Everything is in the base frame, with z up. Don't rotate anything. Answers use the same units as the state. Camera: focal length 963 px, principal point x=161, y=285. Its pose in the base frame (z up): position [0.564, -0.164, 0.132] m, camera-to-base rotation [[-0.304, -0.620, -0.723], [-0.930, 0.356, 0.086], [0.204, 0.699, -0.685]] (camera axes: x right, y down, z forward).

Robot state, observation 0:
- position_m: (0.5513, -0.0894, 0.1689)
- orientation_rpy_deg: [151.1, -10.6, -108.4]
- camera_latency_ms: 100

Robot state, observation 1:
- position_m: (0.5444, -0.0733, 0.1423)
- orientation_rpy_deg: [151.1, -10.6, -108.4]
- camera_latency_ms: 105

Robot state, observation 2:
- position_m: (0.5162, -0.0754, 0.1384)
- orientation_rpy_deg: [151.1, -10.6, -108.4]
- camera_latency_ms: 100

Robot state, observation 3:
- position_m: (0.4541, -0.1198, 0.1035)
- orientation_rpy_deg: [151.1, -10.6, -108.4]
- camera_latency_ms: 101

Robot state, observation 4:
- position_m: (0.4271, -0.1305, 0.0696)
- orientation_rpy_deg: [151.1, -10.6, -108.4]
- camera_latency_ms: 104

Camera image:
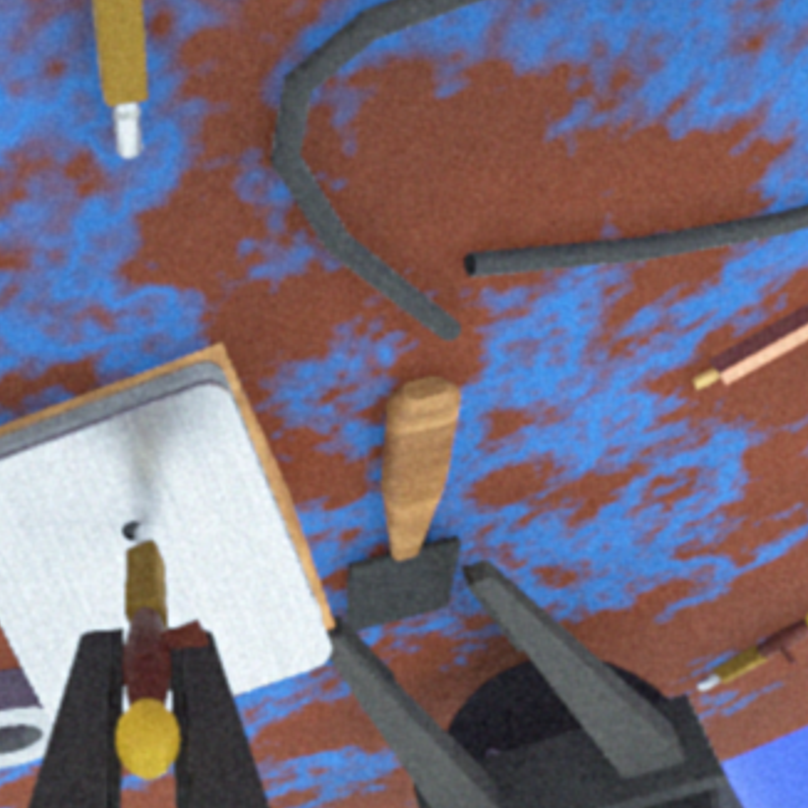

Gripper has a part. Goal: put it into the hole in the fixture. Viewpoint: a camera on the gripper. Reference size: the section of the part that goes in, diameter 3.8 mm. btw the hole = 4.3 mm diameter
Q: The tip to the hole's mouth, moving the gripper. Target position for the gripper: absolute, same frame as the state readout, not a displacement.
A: (0.4260, -0.1281, 0.0678)
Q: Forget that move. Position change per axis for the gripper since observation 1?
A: (-0.1173, -0.0572, -0.0727)
